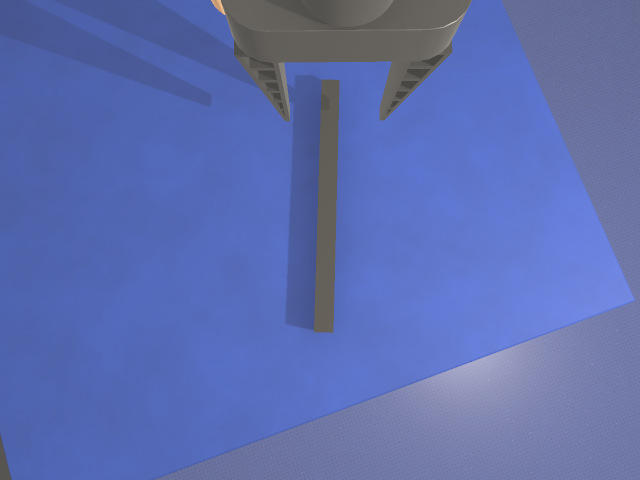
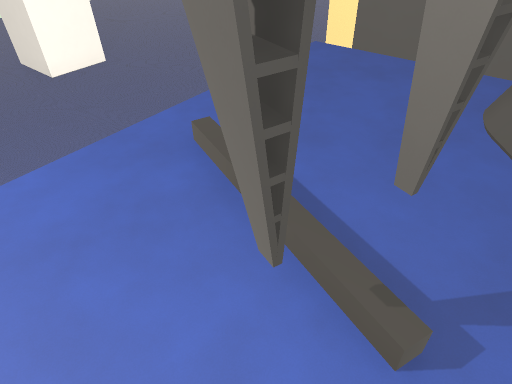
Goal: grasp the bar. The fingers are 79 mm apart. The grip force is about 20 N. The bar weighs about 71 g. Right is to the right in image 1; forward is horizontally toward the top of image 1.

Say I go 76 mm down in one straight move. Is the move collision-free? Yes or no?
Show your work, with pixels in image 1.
Path of the gripper's tip: [334, 114] to [332, 144]
Height above the table: 52 mm to -24 mm
After 52 mm, a finger hits the table at [372, 130].
Answer: No
